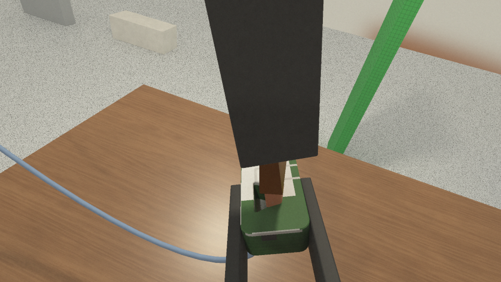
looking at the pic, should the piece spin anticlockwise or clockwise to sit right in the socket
anticlockwise
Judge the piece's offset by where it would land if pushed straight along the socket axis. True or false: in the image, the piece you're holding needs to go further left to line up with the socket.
True
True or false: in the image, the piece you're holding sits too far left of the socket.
False
